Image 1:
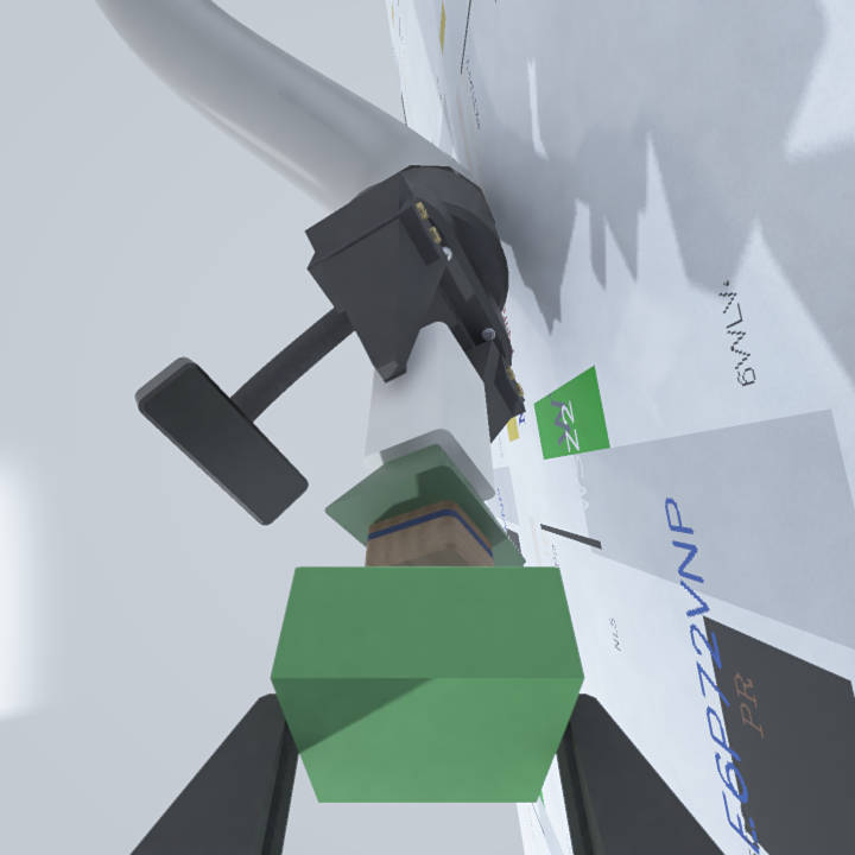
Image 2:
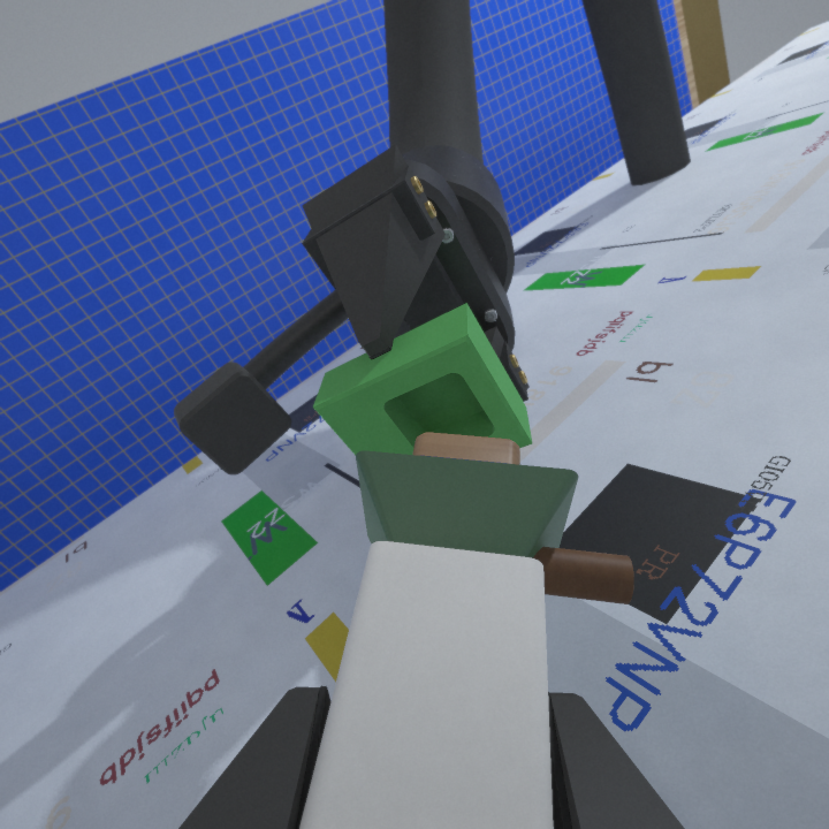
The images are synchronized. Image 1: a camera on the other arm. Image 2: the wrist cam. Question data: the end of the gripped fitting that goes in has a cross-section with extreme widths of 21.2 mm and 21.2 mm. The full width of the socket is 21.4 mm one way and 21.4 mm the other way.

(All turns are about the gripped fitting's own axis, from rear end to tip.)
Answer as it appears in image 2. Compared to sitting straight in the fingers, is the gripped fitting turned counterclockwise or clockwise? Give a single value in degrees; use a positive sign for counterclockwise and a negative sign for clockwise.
0
